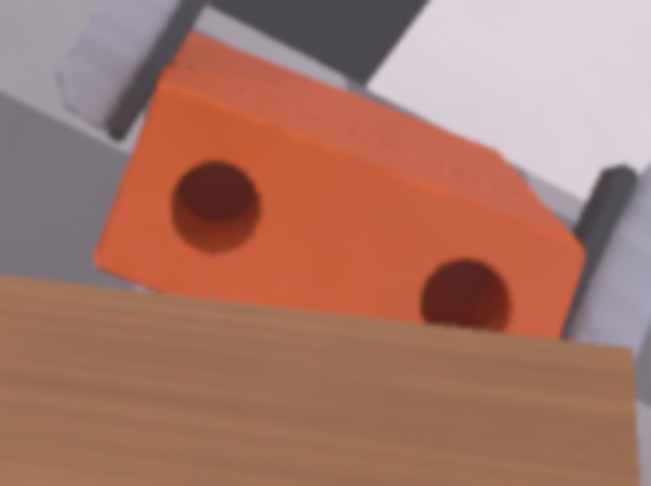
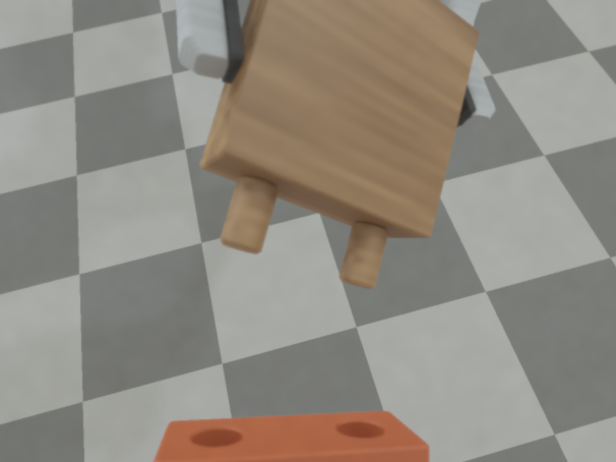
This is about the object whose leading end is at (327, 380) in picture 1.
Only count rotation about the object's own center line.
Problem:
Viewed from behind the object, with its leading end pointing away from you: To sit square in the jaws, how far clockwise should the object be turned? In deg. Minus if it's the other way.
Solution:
2
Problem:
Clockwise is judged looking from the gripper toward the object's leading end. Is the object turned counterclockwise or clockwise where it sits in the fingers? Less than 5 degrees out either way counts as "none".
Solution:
none
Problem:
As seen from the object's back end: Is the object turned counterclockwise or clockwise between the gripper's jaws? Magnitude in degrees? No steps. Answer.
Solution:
2 degrees counterclockwise
